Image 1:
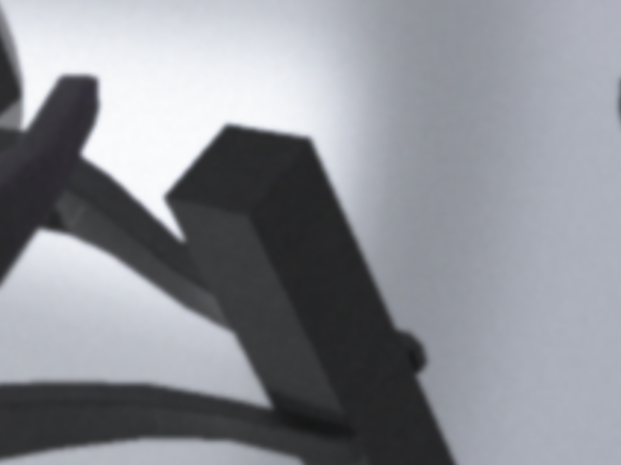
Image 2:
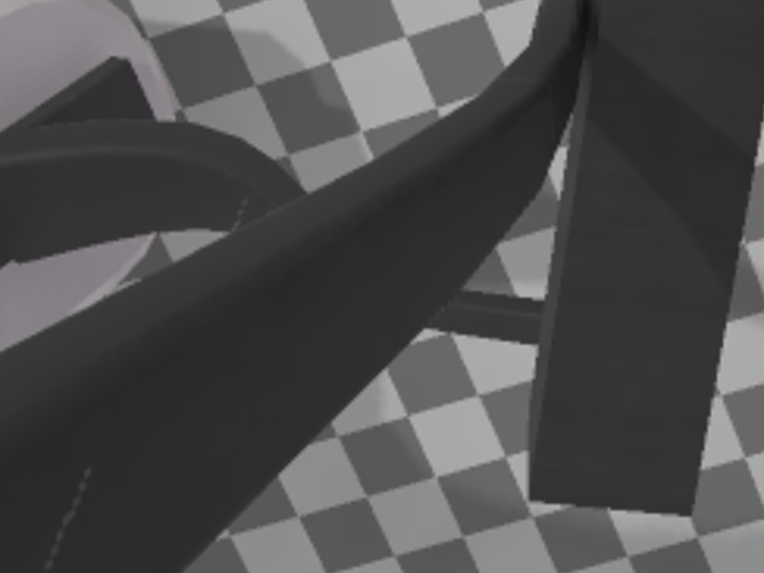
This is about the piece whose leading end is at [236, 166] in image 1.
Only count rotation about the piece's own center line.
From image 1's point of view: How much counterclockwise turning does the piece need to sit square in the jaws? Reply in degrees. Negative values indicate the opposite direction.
5
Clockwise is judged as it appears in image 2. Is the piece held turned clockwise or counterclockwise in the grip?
Counterclockwise
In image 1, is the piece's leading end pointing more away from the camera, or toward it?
Toward
